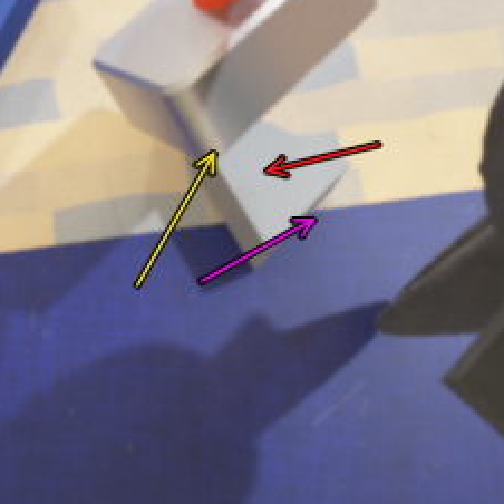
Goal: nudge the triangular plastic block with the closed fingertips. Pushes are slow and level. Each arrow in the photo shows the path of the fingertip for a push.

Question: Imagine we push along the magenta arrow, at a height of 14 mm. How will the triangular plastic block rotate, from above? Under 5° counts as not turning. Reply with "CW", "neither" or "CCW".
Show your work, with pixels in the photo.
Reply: The push goes from (201, 281) to (312, 219).
In the photo, it goes mostly right.
The center of mass is at (252, 174).
The push's line passes below the center of mass.
Pushing right, below the center of mass, turns it counterclockwise.
Answer: CCW
